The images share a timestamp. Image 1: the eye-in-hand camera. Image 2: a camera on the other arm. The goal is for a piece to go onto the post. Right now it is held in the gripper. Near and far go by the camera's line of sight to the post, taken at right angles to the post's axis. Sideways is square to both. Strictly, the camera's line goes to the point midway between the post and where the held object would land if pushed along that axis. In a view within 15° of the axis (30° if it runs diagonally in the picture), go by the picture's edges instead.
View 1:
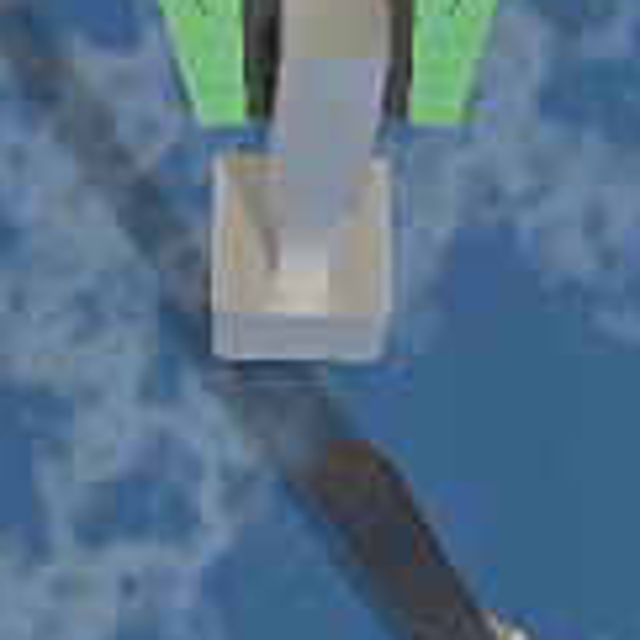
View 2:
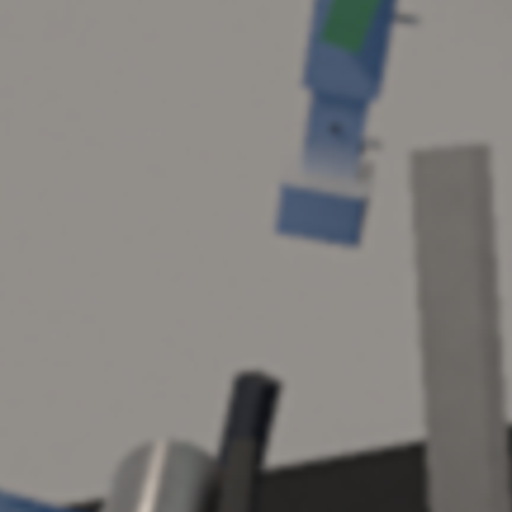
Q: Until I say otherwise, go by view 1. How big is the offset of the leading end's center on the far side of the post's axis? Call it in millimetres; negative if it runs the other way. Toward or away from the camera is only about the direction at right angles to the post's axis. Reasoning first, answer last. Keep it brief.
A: View 1: leading end at [296, 283], post at [346, 469]
View 2: leading end at [321, 220], post at [259, 377]
Let g be the gap along the axis, d the offset away from view 1's camera, and s the offset to the right in view 1
s ≈ 5.1 mm
In view 1 it looks 15.8 mm out along the axis: 0.44 g + 0.9 d - 0.02 s = 15.8
In view 2 it looks 28.4 mm out along the axis: 0.95 g + 0.14 d - 0.28 s = 28.4
Solving: g = 31.0 mm, d = 2.5 mm
Answer: 2.5

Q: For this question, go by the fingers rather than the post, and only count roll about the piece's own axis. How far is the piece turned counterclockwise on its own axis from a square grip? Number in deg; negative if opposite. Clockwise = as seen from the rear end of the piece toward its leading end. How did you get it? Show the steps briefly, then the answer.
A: Across its leading end, its midline runs from [211, 281] to [380, 285]
Square in the fingers, that would run from [211, 280] to [380, 285]
So it's rolled about 0°
Answer: 0

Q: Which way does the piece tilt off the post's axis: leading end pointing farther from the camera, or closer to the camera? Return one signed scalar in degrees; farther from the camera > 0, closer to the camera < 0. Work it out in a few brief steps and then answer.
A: Leading end at [296, 283]
30 mm back along its center line: [317, 114]
If it were straight, that would be at [191, 104]
The difference has a component of 62.6 px closer to the camera
At about 10.97 px/mm, that's 62.6 / 10.97 = 5.7 mm
Its rear end leans asin(5.7 / 30) = 11° that way, so its leading end points farther from the camera
Answer: 11

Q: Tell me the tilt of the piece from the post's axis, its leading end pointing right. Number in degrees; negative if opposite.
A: -15

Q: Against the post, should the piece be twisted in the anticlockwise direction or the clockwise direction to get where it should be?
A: clockwise

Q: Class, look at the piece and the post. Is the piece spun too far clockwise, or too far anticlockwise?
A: anticlockwise

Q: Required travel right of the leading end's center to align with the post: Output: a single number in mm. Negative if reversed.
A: -5.1
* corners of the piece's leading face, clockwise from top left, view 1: [213, 205], [379, 209], [382, 363], [210, 359]
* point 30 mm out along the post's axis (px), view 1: [262, 340]
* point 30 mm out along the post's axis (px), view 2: [295, 217]
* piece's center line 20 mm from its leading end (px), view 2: [337, 116]
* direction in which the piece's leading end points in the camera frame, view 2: [-0.15, 0.85, 0.50]
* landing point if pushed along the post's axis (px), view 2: [282, 389]
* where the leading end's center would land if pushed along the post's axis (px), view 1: [378, 423]

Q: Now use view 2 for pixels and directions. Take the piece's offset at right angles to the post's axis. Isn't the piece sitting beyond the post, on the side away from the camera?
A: No

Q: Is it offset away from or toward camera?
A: Toward
